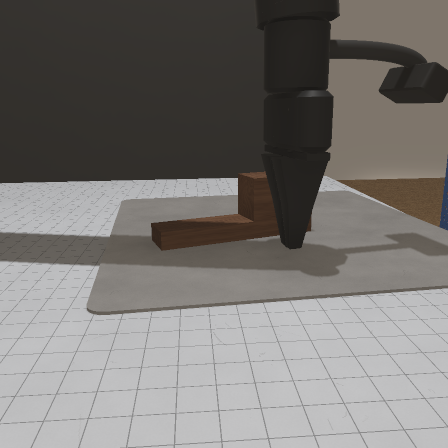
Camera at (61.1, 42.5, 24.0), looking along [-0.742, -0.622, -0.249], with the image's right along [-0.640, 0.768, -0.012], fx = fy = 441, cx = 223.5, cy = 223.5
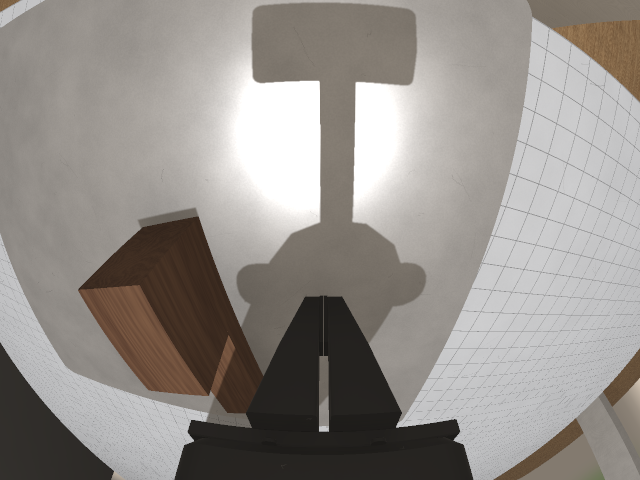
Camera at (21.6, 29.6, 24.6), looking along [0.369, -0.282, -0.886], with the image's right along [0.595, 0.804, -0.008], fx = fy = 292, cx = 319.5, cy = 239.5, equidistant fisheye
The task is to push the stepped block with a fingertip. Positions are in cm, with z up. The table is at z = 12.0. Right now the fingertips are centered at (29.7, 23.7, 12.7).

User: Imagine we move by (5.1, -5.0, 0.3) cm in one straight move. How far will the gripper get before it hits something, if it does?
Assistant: All the way

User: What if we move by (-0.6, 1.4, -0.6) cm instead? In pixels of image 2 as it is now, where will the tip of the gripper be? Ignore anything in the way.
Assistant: (338, 276)
